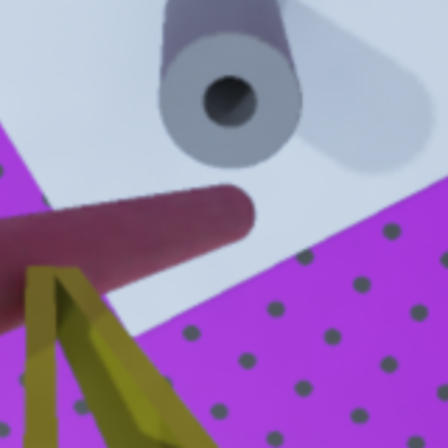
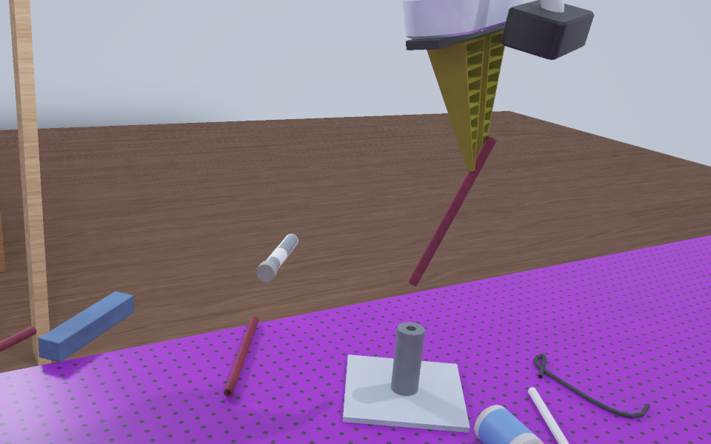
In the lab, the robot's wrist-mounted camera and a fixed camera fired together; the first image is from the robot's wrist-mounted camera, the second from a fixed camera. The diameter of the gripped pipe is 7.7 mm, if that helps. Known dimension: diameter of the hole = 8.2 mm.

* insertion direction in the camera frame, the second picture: [-0.08, 0.94, 0.32]
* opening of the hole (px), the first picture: [229, 101]
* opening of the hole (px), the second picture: [411, 328]
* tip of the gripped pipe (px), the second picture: [412, 283]
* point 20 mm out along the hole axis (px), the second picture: [413, 304]
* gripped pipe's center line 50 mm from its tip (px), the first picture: [139, 237]
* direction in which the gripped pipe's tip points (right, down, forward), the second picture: [-0.43, 0.85, 0.29]
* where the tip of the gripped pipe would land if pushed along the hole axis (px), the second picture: [407, 326]

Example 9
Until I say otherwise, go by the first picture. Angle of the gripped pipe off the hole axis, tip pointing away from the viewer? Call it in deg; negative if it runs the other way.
19.0

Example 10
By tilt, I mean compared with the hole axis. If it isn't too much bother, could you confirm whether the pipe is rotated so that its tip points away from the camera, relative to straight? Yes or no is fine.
Yes
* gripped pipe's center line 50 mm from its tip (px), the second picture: [443, 227]
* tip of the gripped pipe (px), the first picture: [226, 213]

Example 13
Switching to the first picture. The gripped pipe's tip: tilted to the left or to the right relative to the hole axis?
right

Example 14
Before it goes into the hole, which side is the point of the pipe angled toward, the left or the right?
It's angled toward the right.
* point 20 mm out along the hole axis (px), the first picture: [234, 143]

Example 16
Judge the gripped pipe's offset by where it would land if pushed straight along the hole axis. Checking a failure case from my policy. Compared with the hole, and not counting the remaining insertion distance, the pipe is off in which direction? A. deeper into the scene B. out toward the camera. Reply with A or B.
A

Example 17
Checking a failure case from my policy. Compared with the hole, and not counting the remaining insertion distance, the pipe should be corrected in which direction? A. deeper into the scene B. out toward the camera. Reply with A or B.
B
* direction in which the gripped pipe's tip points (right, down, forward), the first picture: [0.29, 0.15, 0.94]
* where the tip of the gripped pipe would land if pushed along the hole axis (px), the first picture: [220, 126]

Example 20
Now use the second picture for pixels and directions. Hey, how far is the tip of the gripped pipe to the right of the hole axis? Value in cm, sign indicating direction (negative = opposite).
-0.29
